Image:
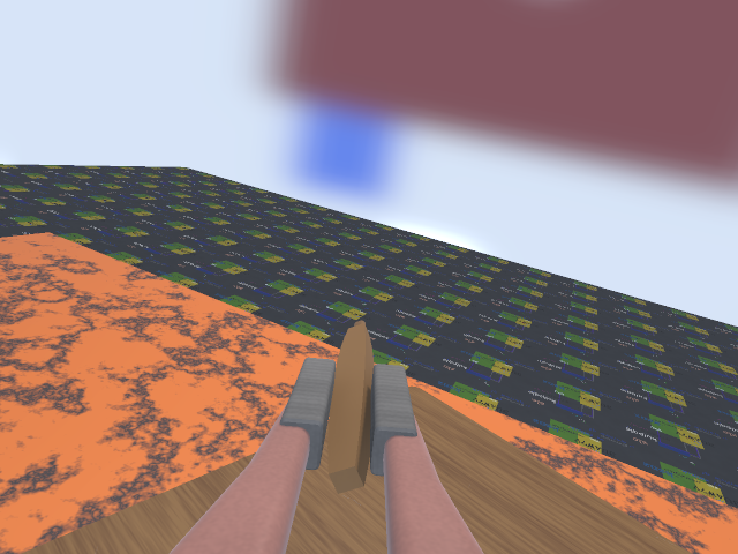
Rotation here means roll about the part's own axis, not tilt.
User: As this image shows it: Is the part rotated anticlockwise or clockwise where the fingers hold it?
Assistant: anticlockwise
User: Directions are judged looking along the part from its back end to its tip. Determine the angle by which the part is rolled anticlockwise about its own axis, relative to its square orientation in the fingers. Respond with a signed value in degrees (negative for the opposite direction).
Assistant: 25
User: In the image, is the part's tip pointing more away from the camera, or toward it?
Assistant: away
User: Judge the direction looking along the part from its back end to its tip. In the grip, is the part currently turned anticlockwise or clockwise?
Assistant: anticlockwise
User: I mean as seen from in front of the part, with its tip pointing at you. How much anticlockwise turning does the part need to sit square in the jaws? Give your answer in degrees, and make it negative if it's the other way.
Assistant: 25
